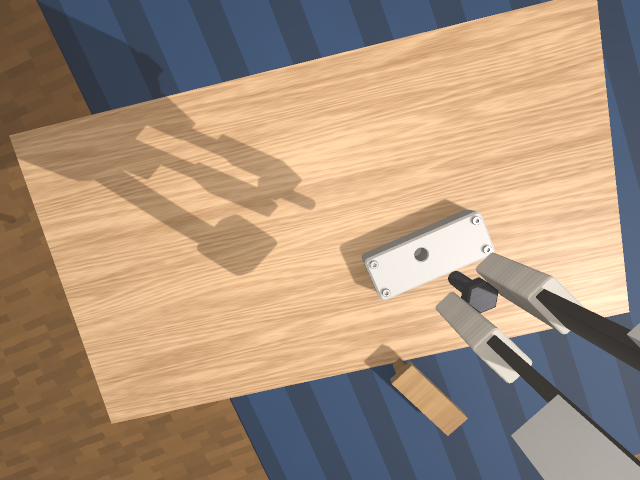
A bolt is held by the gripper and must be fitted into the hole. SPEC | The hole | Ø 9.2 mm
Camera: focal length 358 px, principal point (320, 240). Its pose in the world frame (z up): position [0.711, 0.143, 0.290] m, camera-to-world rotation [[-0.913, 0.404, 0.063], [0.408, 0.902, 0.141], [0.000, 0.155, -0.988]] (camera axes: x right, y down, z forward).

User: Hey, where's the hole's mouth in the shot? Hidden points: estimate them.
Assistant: (421, 254)
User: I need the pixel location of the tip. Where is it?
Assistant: (455, 278)
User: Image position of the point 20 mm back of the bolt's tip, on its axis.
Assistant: (472, 289)
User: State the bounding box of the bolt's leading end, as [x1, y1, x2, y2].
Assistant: [447, 270, 463, 285]
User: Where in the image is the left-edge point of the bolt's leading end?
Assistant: (447, 278)
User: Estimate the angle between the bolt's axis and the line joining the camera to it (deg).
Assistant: 25
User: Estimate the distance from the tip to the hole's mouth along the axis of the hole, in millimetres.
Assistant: 61.6
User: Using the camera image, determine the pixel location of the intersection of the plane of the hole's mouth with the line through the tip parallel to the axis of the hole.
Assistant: (421, 254)
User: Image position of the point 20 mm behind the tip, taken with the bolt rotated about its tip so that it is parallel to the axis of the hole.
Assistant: (472, 289)
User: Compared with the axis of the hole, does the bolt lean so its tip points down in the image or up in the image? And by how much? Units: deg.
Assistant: 0 degrees
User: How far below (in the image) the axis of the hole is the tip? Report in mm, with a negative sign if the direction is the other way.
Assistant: -0.1
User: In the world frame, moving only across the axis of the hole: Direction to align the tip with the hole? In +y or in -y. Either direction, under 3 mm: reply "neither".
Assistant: neither
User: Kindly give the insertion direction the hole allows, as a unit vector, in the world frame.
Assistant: [0.00, 0.00, -1.00]
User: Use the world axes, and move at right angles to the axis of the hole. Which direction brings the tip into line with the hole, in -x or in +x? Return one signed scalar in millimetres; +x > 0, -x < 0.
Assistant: +0.1
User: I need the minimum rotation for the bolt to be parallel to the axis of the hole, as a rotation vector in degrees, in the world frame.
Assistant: [0, 0, 0]
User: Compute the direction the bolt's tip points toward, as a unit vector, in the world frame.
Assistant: [0.00, 0.00, -1.00]
